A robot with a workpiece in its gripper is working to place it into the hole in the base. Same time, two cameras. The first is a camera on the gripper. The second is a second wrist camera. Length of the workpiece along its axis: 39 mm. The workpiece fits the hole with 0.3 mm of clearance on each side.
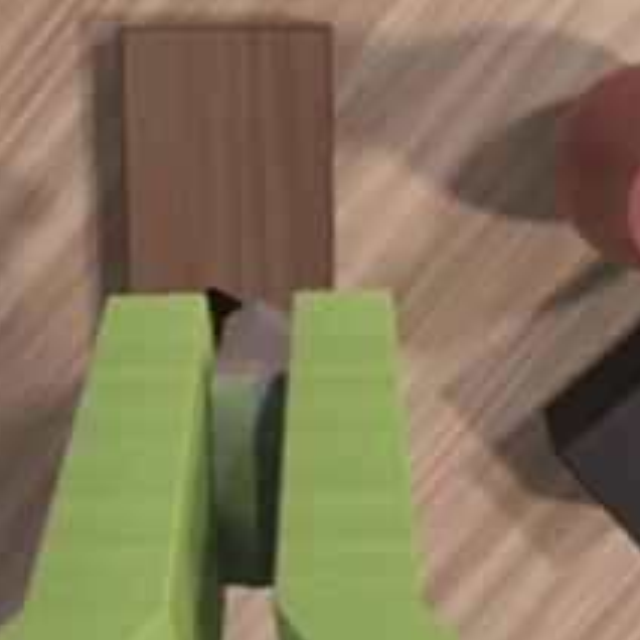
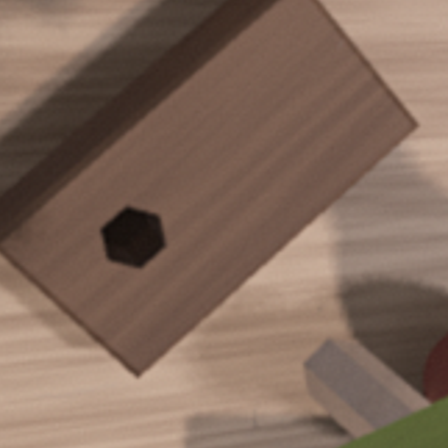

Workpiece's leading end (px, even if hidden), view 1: [259, 334]
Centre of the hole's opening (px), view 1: [214, 318]
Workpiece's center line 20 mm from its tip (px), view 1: [256, 374]
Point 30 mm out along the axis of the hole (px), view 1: [176, 381]
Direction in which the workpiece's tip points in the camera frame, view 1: [-0.10, -0.13, 0.99]
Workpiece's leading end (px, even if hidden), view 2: [331, 367]
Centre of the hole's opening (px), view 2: [133, 237]
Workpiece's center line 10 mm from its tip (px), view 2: [377, 407]
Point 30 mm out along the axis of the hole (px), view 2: [206, 328]
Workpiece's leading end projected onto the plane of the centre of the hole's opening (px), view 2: [226, 254]
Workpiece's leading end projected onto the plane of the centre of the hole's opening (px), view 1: [290, 266]

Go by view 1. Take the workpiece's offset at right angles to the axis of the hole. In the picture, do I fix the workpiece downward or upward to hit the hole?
Fix it downward in the picture.

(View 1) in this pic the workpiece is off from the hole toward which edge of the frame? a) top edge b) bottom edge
a

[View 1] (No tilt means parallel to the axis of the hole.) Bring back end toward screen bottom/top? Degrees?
Toward screen bottom, 3°

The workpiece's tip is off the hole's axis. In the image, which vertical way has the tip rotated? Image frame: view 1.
Down

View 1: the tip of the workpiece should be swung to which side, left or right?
right

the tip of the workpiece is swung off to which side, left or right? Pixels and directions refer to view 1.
left

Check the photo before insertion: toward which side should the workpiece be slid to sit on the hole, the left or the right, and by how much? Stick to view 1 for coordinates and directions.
The left, 8.9 mm

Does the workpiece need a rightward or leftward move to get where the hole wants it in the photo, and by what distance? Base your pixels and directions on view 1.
Leftward, 8.9 mm

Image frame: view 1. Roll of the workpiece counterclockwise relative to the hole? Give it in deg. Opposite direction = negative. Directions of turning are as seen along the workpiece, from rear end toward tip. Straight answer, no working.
+1

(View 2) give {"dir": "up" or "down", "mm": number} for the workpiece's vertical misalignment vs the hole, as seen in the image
{"dir": "down", "mm": 3.8}

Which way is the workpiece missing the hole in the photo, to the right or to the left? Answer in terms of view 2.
It's missing it to the right.

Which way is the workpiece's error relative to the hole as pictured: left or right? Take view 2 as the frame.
Right
